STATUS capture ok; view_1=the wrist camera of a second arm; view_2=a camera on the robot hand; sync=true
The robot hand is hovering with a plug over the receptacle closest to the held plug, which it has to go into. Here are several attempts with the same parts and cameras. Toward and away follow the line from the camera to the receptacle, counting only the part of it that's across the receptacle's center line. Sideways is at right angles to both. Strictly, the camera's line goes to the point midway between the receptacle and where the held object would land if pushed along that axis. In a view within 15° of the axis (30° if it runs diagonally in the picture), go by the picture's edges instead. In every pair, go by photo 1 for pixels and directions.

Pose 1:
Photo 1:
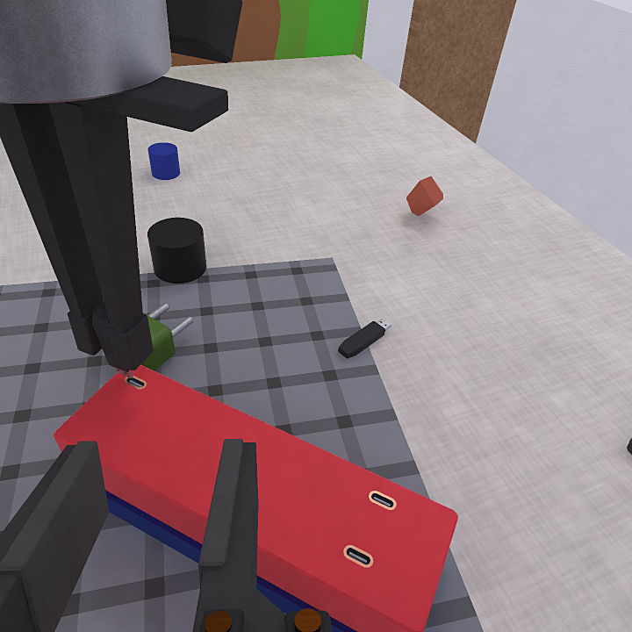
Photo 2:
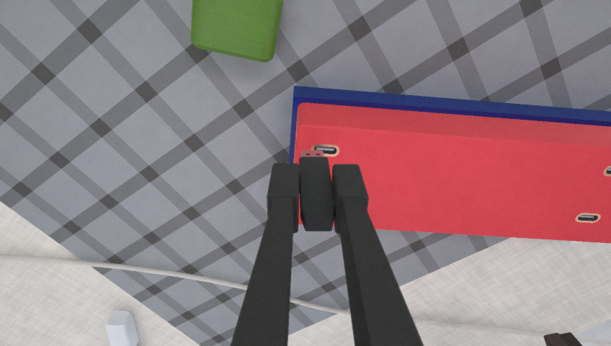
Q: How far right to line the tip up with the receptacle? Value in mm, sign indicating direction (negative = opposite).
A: +3.1
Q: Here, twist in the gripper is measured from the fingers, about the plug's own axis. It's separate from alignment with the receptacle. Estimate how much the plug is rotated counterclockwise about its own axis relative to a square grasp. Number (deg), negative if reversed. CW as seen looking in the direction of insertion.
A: 0
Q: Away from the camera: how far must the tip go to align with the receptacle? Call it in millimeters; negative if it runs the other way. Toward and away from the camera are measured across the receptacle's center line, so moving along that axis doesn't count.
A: -3.9
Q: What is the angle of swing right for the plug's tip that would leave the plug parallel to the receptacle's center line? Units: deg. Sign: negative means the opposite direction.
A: -3
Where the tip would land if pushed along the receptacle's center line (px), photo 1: [126, 377]

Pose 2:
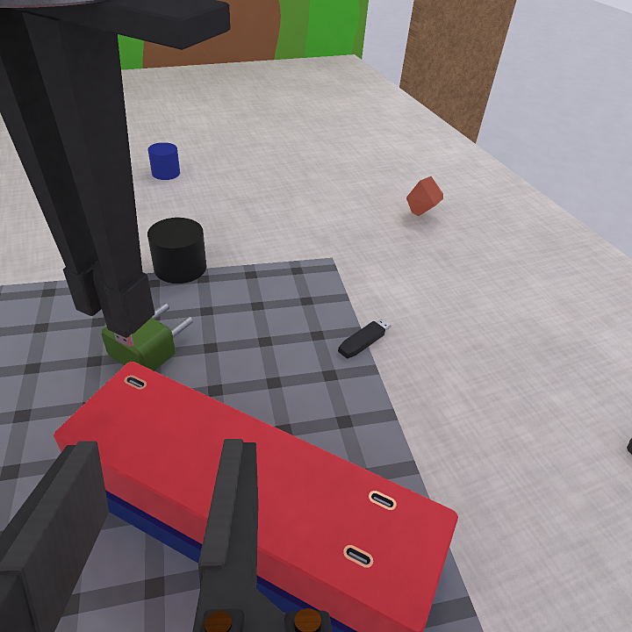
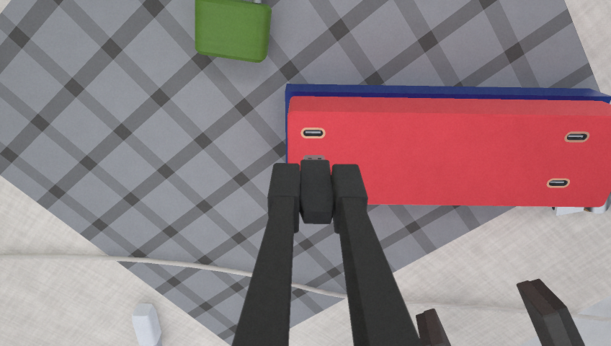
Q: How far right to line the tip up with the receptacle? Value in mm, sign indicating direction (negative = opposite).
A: 0.0
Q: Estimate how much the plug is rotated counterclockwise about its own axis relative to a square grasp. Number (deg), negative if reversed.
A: 0
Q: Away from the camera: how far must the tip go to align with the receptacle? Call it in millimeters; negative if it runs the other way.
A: 0.0
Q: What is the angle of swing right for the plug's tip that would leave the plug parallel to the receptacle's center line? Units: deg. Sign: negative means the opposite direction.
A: 0
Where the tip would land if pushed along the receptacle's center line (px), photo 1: [135, 382]
